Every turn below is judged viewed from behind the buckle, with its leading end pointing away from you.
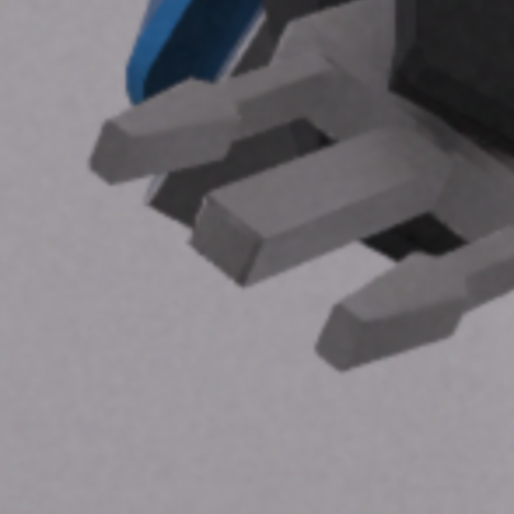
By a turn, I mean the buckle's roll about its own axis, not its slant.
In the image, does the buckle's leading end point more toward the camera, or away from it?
toward
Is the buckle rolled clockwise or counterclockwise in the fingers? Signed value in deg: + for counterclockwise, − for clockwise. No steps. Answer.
-7
